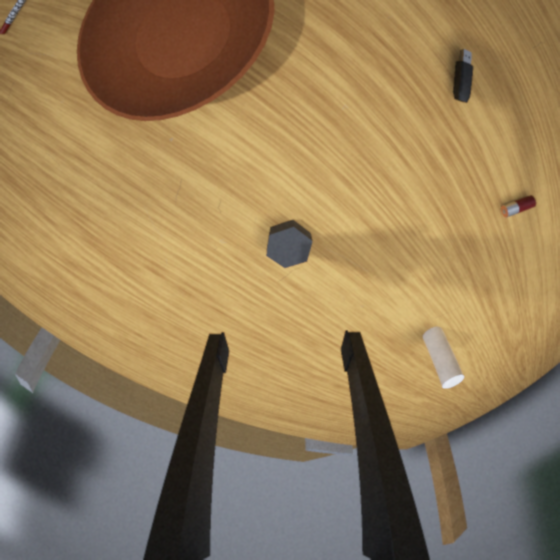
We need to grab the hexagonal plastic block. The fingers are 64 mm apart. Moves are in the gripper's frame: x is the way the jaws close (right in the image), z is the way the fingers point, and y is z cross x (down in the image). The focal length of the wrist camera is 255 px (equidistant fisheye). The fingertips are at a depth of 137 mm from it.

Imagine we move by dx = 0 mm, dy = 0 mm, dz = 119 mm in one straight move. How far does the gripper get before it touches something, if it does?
About 114 mm
